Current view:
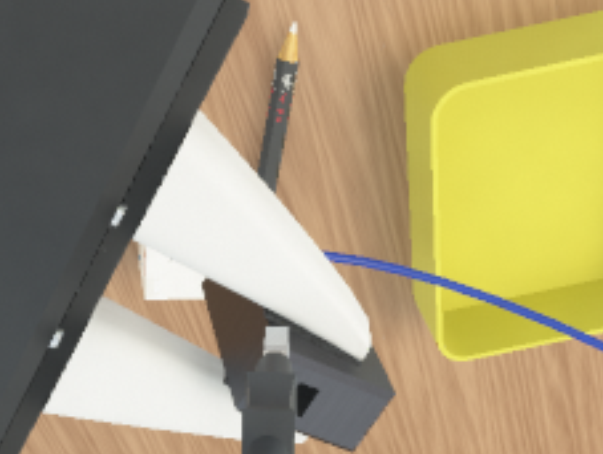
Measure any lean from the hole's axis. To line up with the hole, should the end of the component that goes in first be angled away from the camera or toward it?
toward
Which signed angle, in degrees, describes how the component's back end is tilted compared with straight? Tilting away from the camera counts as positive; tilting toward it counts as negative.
-12°
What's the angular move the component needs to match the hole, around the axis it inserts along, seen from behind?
29 degrees clockwise
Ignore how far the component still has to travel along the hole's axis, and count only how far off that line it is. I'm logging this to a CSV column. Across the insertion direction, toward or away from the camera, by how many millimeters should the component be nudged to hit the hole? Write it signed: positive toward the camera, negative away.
-24.3
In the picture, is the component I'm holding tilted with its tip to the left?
No
